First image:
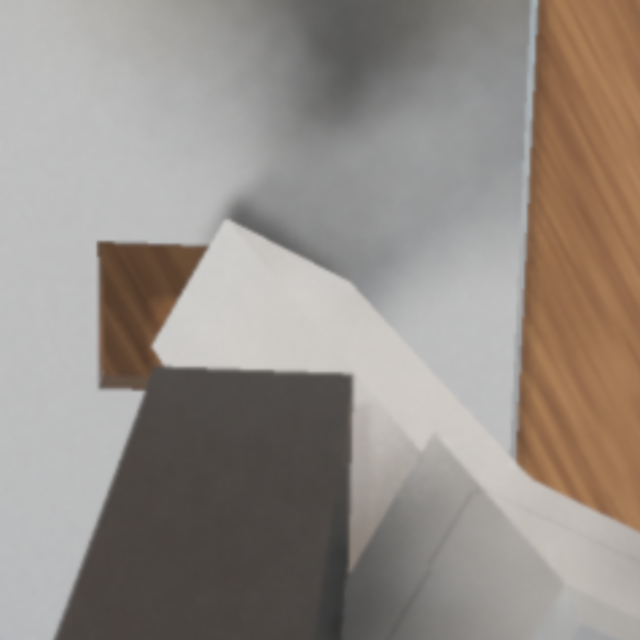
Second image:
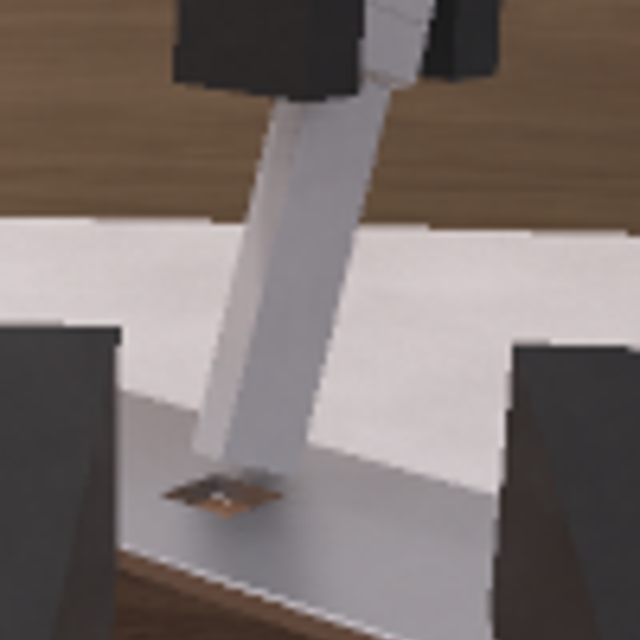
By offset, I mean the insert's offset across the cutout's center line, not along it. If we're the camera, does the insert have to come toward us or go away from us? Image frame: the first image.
away from us

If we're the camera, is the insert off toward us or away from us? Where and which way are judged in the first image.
toward us

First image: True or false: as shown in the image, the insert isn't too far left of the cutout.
True

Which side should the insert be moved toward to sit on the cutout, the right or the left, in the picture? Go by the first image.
left

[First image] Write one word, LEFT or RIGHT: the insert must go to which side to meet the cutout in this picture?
LEFT

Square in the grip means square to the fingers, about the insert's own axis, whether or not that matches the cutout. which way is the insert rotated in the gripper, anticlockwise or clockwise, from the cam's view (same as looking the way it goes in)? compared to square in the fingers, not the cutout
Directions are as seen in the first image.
clockwise

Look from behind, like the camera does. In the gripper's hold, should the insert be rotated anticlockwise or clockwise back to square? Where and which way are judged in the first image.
It should be rotated anticlockwise by 30 degrees.

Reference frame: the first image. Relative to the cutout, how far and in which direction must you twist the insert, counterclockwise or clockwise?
Twist it 30° counterclockwise.

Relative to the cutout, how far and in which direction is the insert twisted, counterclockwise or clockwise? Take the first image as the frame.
It's twisted 30° clockwise.

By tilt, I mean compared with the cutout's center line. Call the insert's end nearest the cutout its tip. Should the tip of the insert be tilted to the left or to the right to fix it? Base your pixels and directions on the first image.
The tip should be tilted to the right.
